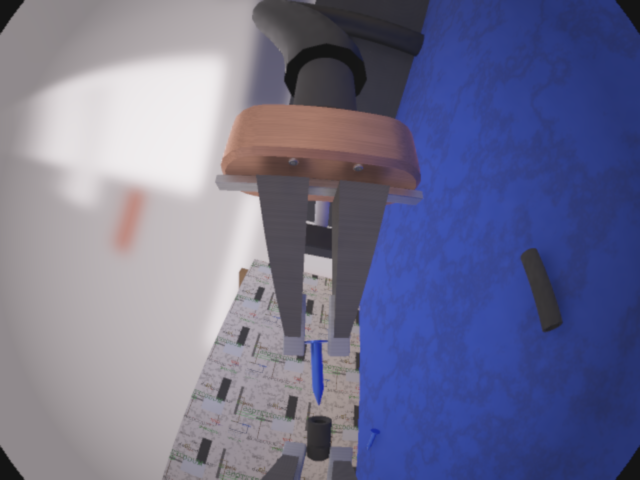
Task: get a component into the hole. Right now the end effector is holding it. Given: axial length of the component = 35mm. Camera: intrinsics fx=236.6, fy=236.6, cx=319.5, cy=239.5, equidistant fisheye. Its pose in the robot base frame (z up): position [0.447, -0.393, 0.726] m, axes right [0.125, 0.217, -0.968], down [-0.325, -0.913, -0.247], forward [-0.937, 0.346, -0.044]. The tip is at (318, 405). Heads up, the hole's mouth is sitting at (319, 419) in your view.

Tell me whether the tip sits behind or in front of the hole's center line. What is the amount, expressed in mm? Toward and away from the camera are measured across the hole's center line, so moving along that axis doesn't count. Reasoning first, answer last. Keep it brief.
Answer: Tip at (318, 405), hole at (319, 419)
Gap along the axis ≈ 6.6 mm
Pushed straight in, it lands at (318, 416)
Its miss has a component of 3.2 px away from the viewer
Scale that way ≈ 0.74 px/mm
Offset = 3.2 / 0.74 = 4.3 mm
=> Behind, 4.3 mm
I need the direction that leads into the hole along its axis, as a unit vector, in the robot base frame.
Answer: [0.00, -0.98, -0.19]
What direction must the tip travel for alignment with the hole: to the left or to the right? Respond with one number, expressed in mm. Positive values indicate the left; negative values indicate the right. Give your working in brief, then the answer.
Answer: Tip at (318, 405), hole at (319, 419)
Gap along the axis ≈ 6.6 mm
Pushed straight in, it lands at (318, 416)
Its miss has a component of 1.2 px to the left
Scale that way ≈ 2.02 px/mm
Offset = 1.2 / 2.02 = 0.6 mm
=> -0.6
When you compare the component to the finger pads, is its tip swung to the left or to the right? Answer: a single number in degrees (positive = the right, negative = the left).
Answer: +3
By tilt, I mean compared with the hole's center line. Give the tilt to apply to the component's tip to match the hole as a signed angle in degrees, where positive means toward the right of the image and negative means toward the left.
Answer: -4°
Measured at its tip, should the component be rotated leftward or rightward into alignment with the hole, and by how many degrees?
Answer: Leftward, 4°
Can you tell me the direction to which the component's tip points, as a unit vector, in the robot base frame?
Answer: [0.17, -0.96, -0.24]
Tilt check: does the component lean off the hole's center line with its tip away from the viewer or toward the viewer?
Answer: Toward
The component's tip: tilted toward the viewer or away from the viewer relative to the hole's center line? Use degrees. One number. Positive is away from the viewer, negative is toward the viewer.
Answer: -9
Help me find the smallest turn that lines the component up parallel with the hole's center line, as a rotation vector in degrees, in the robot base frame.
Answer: [-3, 2, -10]
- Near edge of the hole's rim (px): (319, 422)
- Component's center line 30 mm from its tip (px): (316, 349)
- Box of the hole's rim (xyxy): [313, 417, 326, 422]
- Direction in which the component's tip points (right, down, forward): [0.05, 0.88, -0.48]
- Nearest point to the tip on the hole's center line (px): (320, 408)
